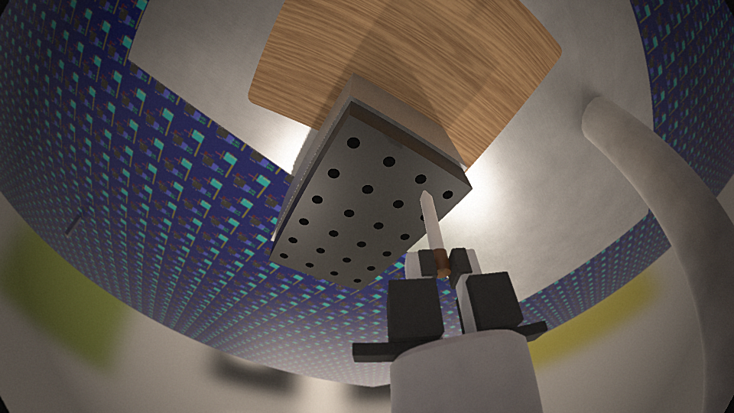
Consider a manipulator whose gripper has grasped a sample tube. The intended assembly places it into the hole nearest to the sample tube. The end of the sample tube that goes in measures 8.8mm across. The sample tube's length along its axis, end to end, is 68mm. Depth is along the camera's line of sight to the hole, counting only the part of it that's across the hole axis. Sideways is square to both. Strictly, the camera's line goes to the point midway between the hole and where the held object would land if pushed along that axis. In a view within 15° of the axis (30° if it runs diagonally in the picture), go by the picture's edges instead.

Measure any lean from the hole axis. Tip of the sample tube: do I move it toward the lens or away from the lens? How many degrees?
Away from the lens, 2.2°

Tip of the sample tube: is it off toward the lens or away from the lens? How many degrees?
Toward the lens, 2.2°

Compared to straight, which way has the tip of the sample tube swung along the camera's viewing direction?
Toward the camera

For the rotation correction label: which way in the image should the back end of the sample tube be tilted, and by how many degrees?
Right, 2.2°

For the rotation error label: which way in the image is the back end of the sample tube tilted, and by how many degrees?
Left, 2.2°

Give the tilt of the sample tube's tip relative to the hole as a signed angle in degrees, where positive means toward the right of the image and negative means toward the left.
+2.2°

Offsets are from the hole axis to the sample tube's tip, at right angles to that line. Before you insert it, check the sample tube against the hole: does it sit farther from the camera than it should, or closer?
Closer

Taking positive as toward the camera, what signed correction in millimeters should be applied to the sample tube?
-7.4 mm

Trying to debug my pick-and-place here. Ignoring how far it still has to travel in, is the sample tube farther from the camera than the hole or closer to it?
Closer
